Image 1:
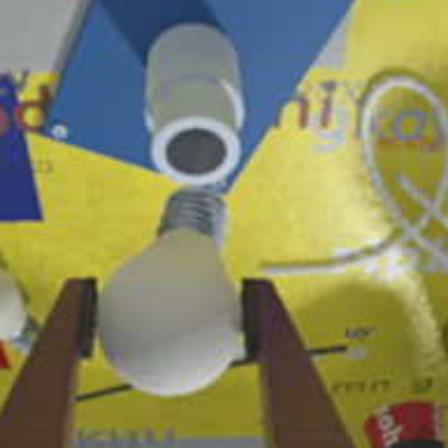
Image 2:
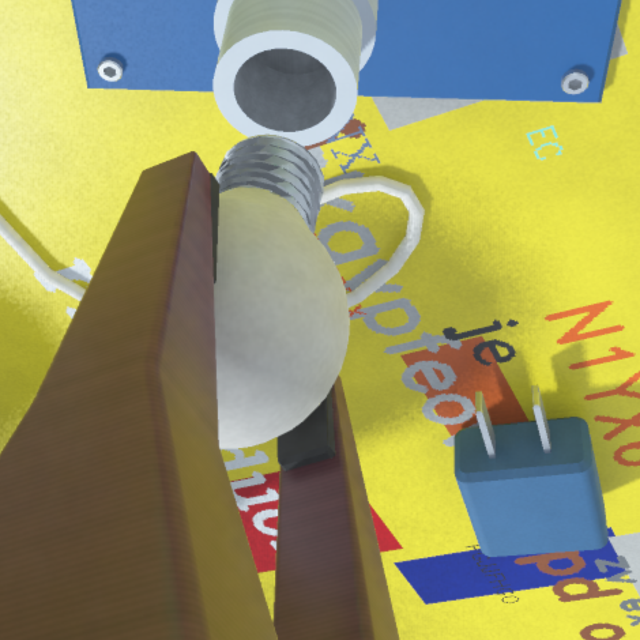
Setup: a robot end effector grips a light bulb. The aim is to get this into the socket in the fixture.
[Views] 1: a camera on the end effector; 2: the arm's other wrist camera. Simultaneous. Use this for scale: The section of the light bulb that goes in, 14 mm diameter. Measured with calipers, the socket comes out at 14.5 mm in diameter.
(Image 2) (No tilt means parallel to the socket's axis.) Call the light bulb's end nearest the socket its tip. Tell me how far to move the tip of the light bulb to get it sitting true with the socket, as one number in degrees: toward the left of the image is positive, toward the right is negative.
5°
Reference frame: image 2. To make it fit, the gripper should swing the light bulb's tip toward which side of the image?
Left
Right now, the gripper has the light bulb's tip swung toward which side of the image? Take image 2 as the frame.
Right
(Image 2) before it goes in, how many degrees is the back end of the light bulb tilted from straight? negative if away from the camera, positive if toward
+10°
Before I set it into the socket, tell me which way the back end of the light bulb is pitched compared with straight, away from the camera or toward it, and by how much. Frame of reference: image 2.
Toward the camera by 10°
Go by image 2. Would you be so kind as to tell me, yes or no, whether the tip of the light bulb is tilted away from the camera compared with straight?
Yes
